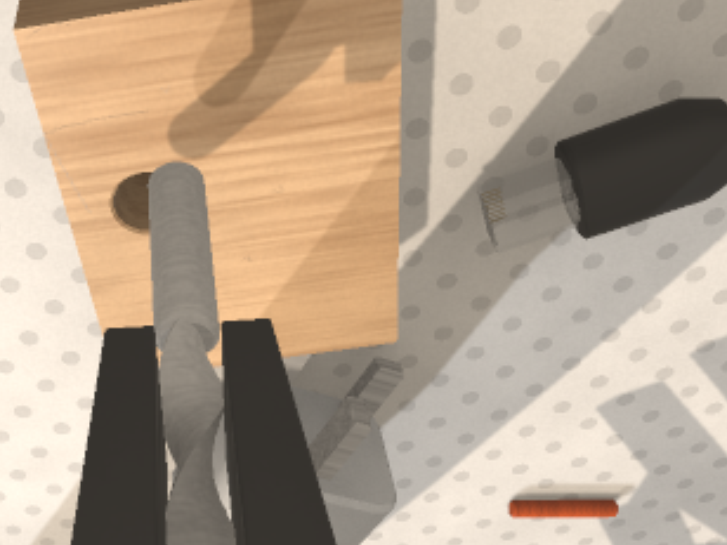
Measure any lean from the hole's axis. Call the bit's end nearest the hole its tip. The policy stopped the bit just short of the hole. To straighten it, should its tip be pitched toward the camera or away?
Its tip should be pitched away from the camera.

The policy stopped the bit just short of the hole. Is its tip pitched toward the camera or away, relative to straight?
Its tip is pitched toward the camera.

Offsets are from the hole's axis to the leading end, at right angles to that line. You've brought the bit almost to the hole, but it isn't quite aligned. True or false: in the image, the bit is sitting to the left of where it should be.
False

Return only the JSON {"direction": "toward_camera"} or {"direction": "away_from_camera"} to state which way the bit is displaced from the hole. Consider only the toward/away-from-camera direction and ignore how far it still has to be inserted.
{"direction": "toward_camera"}

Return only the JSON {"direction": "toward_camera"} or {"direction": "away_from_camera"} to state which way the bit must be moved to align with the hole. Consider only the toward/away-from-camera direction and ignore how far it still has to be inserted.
{"direction": "away_from_camera"}

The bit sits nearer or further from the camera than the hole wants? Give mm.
Nearer, 9 mm.
